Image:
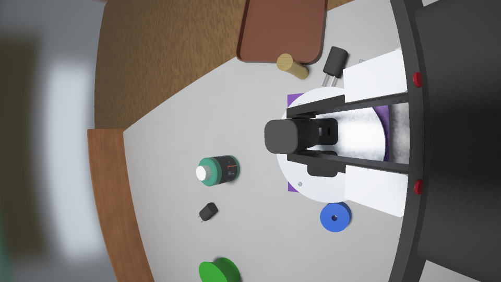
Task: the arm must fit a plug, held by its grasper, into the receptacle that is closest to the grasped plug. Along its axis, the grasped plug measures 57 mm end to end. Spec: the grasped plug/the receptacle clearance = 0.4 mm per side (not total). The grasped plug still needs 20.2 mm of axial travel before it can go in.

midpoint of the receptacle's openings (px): [322, 131]
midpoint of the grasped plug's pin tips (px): [313, 131]
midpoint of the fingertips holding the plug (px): [296, 134]
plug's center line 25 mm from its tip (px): [301, 133]
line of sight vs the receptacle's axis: 18°
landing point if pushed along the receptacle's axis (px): [321, 131]
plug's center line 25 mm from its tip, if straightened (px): [302, 131]

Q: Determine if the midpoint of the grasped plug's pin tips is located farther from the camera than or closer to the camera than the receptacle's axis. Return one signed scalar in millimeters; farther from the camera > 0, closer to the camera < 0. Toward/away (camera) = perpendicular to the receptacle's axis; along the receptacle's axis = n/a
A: 1.1

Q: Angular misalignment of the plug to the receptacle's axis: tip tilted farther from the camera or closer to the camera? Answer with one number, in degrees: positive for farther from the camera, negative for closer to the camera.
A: -1

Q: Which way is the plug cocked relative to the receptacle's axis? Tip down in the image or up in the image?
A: up

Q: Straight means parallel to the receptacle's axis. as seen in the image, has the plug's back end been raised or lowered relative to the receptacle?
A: it's been lowered.
